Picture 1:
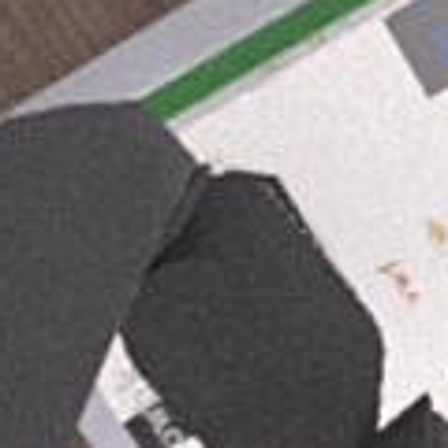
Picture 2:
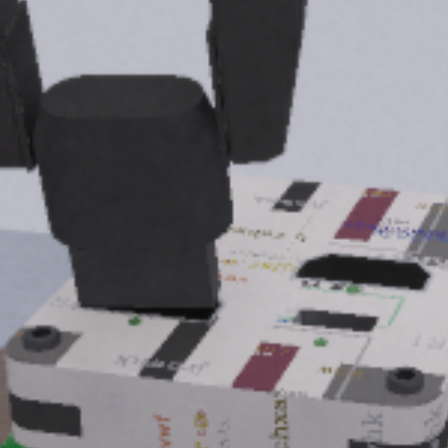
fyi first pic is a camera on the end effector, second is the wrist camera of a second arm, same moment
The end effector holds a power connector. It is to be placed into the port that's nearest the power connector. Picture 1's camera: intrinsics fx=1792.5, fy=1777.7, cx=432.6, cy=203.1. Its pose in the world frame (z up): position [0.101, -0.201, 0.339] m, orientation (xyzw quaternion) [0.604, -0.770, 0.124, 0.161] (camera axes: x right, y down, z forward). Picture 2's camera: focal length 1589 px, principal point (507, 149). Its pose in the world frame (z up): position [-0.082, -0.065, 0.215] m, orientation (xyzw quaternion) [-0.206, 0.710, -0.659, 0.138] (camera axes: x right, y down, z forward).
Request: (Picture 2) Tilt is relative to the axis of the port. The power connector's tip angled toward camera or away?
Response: away

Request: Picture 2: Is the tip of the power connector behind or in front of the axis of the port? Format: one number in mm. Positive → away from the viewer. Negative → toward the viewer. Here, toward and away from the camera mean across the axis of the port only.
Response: 0

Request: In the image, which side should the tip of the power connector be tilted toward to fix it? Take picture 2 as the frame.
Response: Left

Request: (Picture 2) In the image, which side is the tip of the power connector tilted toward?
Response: Right

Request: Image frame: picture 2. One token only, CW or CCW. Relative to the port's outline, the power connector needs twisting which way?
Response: CW

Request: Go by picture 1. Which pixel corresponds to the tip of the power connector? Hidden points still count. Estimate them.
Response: (275, 262)

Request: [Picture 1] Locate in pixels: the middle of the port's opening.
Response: (274, 259)

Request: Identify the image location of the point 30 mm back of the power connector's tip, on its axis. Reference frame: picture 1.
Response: (245, 361)

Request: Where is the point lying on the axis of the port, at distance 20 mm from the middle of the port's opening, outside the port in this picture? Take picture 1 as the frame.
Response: (290, 300)

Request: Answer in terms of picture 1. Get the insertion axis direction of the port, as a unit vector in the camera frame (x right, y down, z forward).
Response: [-0.16, -0.16, 0.97]

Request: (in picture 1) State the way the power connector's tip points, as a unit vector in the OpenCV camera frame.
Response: [0.00, -0.25, 0.97]

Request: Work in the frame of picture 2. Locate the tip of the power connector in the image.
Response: (153, 289)

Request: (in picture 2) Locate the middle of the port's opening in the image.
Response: (154, 300)

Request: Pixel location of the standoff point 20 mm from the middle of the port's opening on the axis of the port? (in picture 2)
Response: (146, 182)

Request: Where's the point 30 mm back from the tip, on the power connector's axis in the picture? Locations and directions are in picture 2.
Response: (127, 125)

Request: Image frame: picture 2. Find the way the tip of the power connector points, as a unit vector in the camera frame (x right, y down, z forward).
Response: [0.01, 0.85, 0.53]

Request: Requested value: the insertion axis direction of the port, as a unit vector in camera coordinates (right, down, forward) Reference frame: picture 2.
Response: [-0.02, 0.93, 0.37]

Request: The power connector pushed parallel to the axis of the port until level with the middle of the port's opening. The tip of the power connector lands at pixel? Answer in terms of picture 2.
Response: (154, 300)

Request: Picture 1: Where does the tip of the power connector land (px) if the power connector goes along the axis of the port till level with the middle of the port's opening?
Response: (274, 259)

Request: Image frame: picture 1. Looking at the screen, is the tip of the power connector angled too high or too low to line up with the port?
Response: Too high

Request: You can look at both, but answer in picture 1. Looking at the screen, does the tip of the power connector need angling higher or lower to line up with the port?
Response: Lower

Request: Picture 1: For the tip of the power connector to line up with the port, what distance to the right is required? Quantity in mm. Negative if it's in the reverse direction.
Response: 0
